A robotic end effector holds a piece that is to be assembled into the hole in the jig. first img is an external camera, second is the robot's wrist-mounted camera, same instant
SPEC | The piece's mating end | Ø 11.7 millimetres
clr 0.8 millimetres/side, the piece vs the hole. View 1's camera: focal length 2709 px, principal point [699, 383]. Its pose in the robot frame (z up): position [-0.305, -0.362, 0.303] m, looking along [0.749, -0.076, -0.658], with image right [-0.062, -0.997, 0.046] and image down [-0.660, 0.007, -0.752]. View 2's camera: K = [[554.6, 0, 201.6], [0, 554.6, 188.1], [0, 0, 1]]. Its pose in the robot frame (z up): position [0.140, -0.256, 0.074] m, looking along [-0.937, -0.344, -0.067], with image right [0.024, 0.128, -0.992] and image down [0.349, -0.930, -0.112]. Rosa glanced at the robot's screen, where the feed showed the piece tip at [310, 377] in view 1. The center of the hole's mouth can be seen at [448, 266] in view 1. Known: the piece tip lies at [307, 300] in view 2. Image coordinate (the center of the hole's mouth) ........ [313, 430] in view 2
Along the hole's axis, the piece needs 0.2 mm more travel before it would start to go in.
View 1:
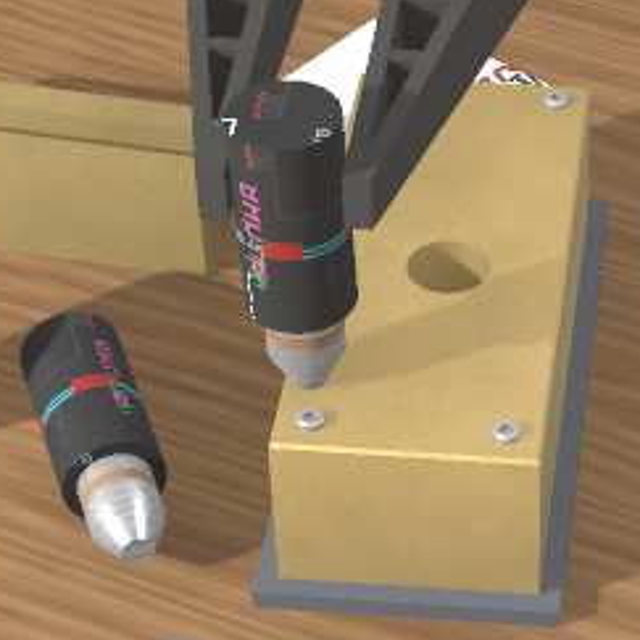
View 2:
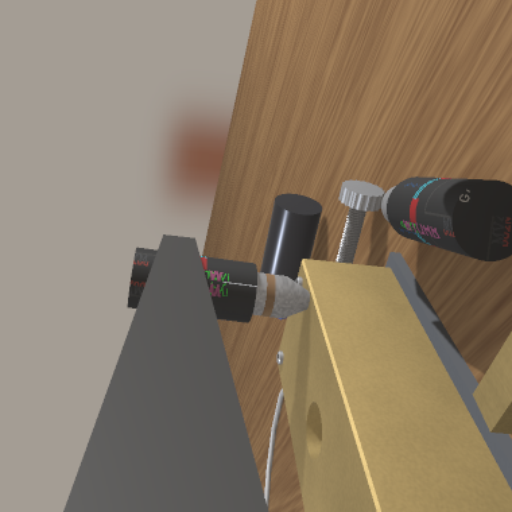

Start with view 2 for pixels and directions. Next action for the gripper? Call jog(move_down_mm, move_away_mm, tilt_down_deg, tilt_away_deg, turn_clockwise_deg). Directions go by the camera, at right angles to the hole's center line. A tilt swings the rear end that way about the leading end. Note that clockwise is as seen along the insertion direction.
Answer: jog(32.6, -9.5, 2, 0, 0)
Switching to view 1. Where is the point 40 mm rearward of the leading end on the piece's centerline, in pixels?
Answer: [288, 167]
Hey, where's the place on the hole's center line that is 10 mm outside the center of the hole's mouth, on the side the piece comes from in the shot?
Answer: [447, 216]
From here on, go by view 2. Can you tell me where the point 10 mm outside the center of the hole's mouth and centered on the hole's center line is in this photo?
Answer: [274, 427]
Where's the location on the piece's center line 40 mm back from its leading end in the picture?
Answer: [165, 281]
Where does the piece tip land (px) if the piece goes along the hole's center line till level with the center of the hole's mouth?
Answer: [307, 300]
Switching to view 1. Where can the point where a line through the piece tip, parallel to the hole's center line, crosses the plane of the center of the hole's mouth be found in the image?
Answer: [310, 379]
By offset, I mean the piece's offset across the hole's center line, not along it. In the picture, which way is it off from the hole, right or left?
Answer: left
